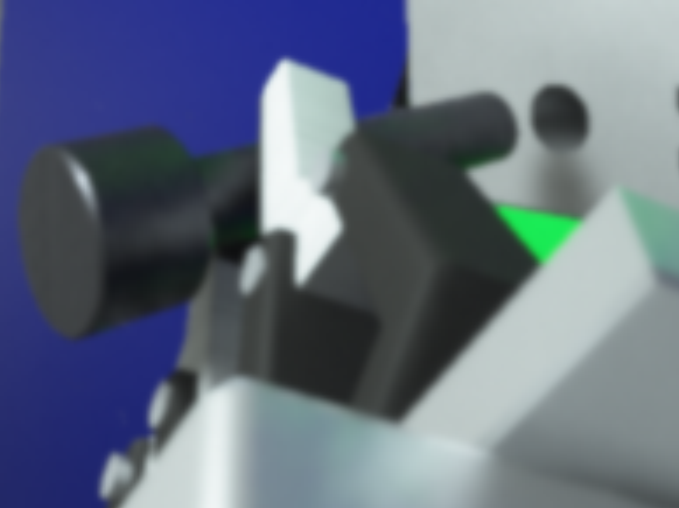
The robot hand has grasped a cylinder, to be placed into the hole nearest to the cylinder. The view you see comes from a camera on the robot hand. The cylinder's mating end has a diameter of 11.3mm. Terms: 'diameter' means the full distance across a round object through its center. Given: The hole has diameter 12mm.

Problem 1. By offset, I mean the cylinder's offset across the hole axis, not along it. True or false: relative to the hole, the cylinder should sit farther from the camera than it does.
False

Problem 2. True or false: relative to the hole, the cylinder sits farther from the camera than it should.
True

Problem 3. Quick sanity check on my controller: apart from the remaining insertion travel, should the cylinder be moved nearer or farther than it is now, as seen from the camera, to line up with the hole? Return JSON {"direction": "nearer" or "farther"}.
{"direction": "nearer"}

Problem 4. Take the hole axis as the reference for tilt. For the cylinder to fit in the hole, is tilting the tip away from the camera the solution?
Yes

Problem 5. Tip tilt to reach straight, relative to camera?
3° away from the camera.

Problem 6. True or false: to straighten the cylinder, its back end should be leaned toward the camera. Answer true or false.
true

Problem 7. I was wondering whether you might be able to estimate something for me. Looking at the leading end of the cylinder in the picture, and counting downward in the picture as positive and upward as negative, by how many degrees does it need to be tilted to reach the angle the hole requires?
+4°

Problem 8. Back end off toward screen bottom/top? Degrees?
Toward screen bottom, 4°
